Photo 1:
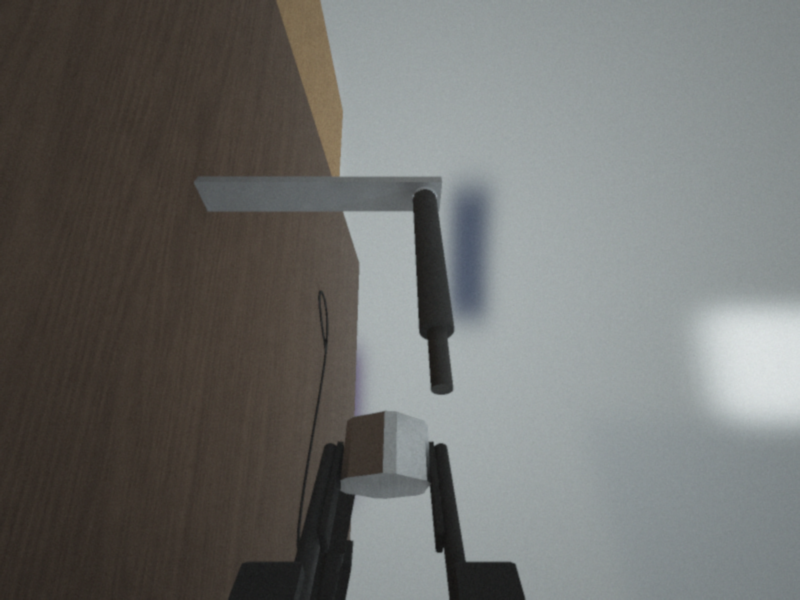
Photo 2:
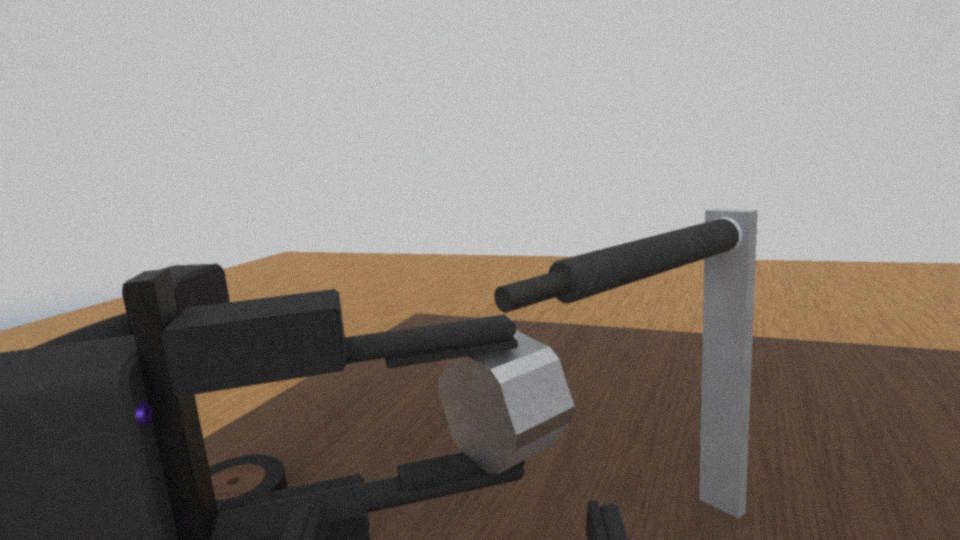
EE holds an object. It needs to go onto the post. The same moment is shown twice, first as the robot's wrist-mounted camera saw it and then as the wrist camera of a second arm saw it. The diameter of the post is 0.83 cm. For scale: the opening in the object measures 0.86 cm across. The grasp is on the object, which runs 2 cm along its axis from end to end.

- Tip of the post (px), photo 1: (442, 389)
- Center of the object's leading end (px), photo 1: (386, 428)
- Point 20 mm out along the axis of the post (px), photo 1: (447, 446)
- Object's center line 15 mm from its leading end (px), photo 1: (385, 470)
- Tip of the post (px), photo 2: (502, 299)
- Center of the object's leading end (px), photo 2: (531, 387)
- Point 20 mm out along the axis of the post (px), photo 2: (449, 315)
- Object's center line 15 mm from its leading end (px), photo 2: (490, 404)
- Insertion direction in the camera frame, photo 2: [0.78, -0.19, 0.59]
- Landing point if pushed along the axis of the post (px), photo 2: (548, 379)
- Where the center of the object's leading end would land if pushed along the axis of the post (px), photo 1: (386, 411)

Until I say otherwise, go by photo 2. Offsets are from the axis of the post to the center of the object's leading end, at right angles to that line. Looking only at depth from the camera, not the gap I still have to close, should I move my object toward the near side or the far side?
Toward the far side.

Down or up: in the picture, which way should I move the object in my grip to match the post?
up

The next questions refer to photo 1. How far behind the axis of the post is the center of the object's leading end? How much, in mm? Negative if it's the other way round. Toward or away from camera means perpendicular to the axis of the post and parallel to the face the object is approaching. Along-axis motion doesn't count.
17.6
